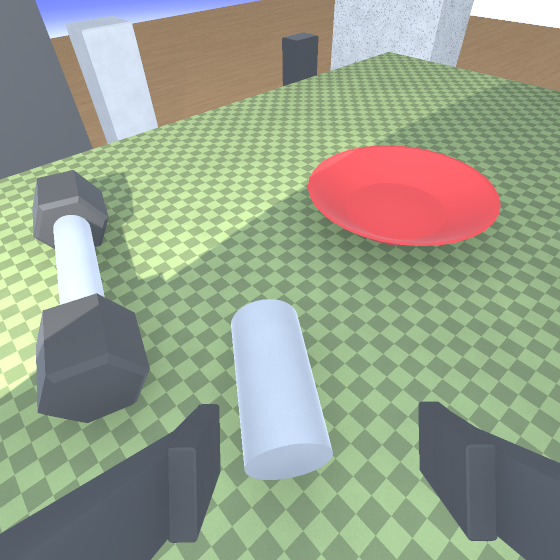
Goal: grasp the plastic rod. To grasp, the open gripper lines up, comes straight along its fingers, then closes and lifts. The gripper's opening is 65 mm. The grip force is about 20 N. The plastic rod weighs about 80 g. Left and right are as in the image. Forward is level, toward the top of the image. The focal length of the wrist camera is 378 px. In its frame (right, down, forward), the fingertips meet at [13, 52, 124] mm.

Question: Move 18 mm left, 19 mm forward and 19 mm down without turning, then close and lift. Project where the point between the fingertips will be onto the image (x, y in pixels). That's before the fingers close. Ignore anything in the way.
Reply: [266, 410]

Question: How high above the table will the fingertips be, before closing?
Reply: 45 mm

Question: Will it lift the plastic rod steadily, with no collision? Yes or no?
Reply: No

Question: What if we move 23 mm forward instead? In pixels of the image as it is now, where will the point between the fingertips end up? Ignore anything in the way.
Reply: [314, 374]

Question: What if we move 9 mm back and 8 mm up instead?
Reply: [322, 456]

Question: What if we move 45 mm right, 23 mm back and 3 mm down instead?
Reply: [478, 519]

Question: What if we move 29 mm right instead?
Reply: [408, 436]

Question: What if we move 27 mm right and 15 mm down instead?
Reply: [392, 454]

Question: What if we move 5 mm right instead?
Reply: [334, 437]

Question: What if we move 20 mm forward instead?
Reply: [314, 381]
